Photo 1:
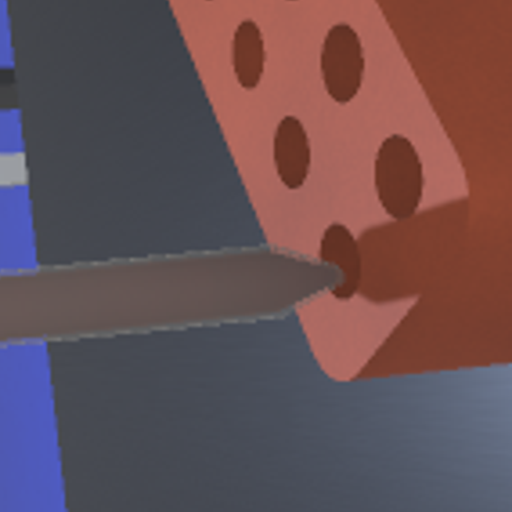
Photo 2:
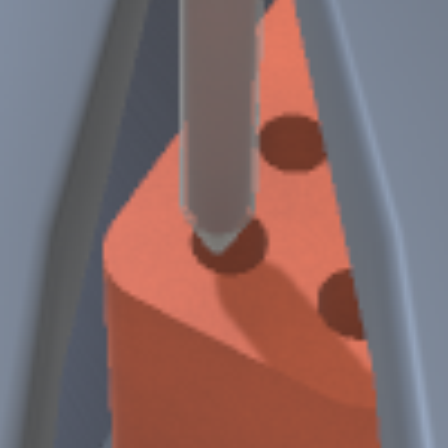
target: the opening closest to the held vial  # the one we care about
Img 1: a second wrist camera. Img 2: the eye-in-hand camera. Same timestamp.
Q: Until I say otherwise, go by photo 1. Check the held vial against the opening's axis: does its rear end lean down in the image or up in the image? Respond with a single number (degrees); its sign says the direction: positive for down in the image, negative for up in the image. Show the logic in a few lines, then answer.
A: Tip at [339, 275]
30 mm back along its center line: [105, 298]
If it were straight, that would be at [105, 298]
The difference has a component of 0.0 px up in the image
At about 8.2 px/mm, that's 0.0 / 8.2 = 0.0 mm
Its rear end leans asin(0.0 / 30) = 0° that way
Final answer: 0
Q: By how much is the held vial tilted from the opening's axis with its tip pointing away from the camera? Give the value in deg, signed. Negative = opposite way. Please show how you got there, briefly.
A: If it were straight, the held vial would be seen about 62° from end-on
It's seen about 62° from end-on
Its rear end leans 62 - 62 = 0°
Final answer: 0
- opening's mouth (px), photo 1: [339, 261]
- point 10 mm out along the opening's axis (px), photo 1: [262, 269]
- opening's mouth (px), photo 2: [229, 241]
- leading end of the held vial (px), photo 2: [217, 245]
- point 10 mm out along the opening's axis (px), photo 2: [230, 188]
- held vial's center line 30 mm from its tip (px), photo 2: [219, 77]
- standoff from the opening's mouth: 0.1 mm
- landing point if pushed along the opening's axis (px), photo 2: [217, 245]
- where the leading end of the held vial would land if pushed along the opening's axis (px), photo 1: [340, 274]
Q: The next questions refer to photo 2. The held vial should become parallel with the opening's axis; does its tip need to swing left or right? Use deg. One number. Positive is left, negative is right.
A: 0
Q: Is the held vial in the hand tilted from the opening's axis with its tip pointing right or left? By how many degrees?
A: 0 deg
